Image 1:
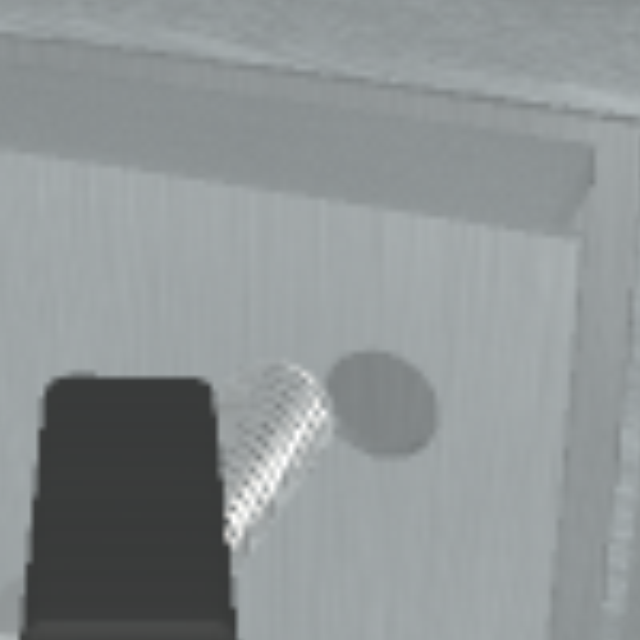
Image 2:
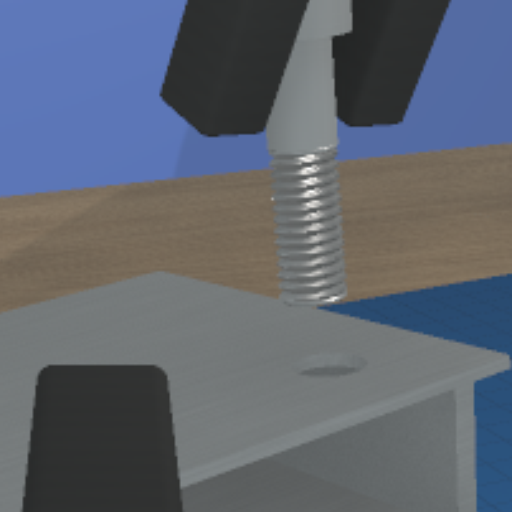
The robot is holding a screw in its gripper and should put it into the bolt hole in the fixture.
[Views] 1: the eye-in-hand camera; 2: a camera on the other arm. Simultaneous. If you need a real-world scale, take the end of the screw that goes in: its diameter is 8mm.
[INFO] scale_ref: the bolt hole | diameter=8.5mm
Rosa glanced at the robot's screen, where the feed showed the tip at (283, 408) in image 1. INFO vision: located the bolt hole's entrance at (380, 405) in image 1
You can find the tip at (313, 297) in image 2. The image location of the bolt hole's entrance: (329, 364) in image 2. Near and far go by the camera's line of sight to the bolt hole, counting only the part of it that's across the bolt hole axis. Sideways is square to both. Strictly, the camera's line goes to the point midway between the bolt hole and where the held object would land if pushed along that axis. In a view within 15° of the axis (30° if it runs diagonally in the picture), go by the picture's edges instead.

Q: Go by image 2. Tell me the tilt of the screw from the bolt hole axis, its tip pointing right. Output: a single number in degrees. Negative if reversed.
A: 1
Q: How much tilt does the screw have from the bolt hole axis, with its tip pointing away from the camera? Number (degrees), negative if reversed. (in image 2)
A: 0
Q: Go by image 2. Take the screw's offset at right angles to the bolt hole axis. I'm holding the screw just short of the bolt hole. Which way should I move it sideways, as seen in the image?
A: Right.
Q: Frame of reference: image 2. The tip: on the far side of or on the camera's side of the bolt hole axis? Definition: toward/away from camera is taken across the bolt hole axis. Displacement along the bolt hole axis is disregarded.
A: far side
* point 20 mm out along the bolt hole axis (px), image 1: (273, 561)
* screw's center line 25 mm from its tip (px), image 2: (297, 77)
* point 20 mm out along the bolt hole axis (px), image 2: (319, 189)
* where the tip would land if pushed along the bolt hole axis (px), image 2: (316, 352)
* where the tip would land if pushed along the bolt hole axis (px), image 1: (317, 363)
